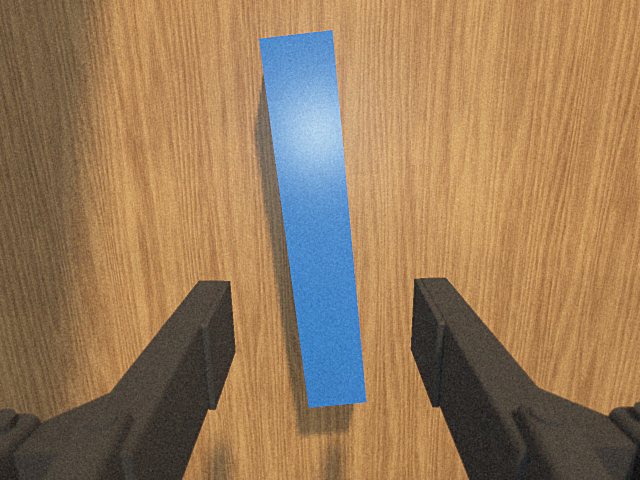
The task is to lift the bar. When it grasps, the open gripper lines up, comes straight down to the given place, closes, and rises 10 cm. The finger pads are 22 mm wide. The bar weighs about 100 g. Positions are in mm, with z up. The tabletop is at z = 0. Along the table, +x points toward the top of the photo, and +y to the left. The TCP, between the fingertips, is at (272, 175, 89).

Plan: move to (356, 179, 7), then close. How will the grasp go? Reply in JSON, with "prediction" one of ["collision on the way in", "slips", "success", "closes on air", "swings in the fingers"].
{"prediction": "success"}
